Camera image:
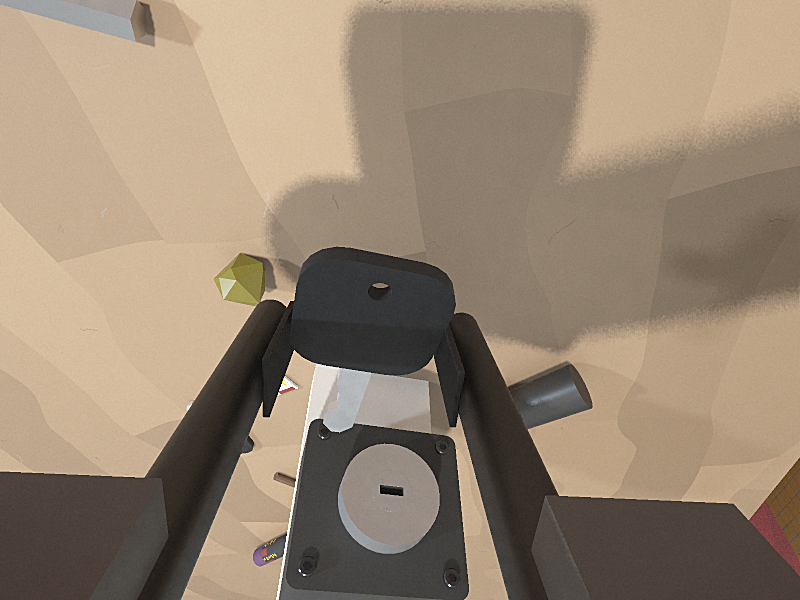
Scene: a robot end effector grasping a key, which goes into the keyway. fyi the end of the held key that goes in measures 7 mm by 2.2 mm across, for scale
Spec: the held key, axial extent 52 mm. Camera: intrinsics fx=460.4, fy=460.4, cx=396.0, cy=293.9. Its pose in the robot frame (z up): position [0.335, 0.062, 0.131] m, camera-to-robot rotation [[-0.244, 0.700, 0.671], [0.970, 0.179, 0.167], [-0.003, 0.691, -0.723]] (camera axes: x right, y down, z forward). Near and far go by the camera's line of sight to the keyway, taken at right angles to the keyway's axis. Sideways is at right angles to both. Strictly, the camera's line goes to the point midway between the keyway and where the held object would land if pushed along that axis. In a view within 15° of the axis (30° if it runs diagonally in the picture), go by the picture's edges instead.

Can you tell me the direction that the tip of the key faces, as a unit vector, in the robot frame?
[1.00, 0.00, 0.01]

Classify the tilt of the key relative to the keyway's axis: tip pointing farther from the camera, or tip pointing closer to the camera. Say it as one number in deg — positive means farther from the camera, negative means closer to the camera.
-1

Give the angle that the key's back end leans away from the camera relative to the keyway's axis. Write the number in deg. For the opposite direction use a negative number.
+1

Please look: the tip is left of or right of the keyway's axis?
Left

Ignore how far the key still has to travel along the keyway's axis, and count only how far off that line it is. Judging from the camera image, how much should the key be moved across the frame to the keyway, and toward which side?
20.5 mm toward the right

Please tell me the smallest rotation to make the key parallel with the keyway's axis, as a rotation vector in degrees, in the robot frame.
[0, 1, 0]

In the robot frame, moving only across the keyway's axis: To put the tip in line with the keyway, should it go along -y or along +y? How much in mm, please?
+y, 23.6 mm

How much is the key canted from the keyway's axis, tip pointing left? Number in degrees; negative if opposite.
0

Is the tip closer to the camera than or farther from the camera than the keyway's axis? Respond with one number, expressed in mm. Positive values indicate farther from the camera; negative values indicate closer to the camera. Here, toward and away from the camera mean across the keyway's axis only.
-12.7

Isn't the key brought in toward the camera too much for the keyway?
Yes

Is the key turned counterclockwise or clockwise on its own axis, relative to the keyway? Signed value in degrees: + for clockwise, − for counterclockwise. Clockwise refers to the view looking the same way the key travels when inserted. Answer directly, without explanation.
0
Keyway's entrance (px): (391, 490)
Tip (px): (335, 427)
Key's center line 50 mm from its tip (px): (385, 270)
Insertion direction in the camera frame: [-0.24, 0.70, 0.67]
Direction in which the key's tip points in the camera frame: [-0.25, 0.71, 0.66]
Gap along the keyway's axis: 41.3 mm
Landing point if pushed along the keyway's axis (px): (314, 498)
